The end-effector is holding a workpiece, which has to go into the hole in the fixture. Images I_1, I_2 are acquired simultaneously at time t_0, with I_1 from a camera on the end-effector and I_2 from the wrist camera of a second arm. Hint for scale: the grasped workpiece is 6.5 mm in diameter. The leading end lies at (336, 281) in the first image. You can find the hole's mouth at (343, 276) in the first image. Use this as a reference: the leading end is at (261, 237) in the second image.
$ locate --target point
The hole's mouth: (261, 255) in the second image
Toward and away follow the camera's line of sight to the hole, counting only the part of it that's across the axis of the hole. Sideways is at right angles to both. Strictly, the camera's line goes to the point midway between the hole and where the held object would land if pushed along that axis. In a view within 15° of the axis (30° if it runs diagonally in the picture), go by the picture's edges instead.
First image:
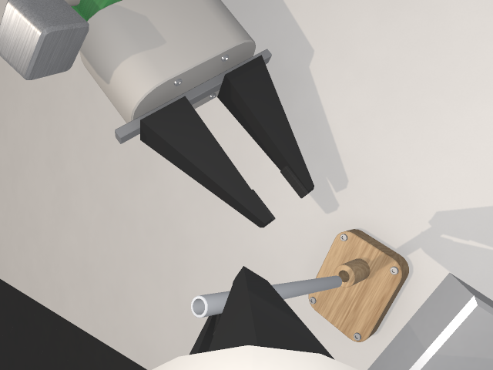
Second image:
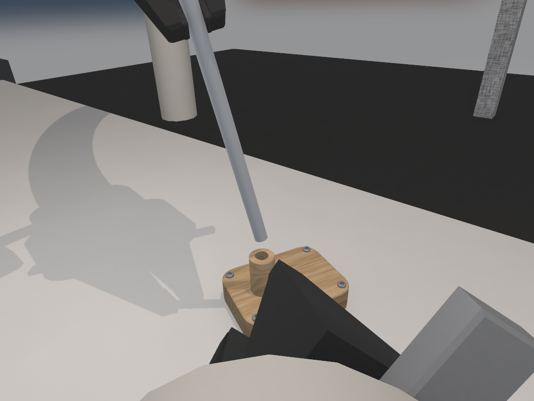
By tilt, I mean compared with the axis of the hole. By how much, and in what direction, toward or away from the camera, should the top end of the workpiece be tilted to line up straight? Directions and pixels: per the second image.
3° away from the camera
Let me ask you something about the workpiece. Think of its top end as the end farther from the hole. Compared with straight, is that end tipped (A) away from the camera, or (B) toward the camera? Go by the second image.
B
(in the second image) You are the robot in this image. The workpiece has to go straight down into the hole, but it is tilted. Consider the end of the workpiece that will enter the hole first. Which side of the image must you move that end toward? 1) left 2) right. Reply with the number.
1
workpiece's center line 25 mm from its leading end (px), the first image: (319, 284)
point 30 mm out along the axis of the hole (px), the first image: (317, 287)
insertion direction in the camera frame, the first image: [0.64, -0.02, 0.76]
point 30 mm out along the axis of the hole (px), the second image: (259, 204)
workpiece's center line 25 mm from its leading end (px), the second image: (248, 196)
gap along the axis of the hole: 10.3 mm
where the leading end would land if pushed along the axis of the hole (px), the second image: (261, 254)
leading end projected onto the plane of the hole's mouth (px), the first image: (344, 277)
